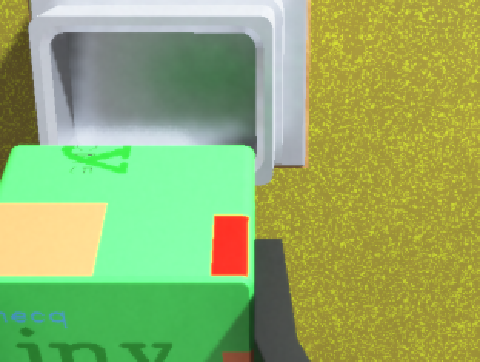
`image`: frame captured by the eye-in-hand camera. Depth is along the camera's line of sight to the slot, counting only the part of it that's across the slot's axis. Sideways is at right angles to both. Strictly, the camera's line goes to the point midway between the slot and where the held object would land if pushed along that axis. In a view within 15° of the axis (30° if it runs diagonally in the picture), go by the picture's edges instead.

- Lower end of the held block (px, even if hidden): (139, 204)
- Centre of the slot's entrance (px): (153, 103)
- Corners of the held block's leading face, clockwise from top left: (14, 146), (250, 146), (251, 256), (38, 256)
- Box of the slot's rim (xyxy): [46, 33, 256, 169]
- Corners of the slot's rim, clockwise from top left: (46, 33), (255, 34), (256, 169), (58, 168)
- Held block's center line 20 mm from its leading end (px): (128, 272)
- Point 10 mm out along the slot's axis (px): (147, 113)
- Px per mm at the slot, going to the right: 4.1
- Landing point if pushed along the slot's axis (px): (169, 142)
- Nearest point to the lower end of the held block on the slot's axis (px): (119, 156)
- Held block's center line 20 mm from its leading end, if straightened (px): (120, 241)

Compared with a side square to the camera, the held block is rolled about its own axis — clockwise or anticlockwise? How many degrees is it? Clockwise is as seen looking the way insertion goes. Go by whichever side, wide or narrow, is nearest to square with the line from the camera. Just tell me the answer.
Anticlockwise, 12°

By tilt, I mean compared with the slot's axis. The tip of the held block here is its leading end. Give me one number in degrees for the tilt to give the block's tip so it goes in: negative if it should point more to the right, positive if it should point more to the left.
-12°

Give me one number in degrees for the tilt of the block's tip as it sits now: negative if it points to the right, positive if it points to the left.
+12°

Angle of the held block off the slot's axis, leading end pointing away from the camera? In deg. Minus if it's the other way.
-16

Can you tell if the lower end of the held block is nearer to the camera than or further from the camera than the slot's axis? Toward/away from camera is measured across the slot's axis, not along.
Further

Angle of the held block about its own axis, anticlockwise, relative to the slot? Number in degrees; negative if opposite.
-1
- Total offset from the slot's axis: 10.7 mm
